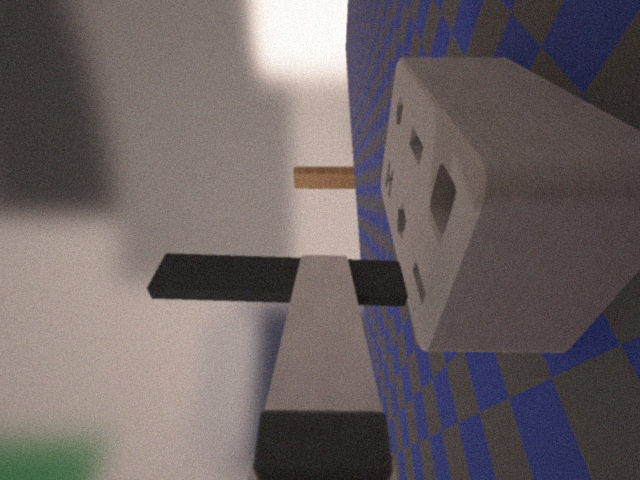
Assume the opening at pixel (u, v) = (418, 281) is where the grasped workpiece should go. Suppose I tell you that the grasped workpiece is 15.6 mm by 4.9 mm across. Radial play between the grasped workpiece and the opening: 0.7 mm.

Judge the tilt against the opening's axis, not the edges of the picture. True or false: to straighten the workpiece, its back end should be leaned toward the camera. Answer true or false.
false
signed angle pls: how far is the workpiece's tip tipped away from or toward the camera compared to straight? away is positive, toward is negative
+2°
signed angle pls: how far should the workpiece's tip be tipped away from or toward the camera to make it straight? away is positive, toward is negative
-2°
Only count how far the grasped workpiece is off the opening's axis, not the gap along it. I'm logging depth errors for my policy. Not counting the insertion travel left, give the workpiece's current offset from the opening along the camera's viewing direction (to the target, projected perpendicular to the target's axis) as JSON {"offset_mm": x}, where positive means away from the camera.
{"offset_mm": -13.3}
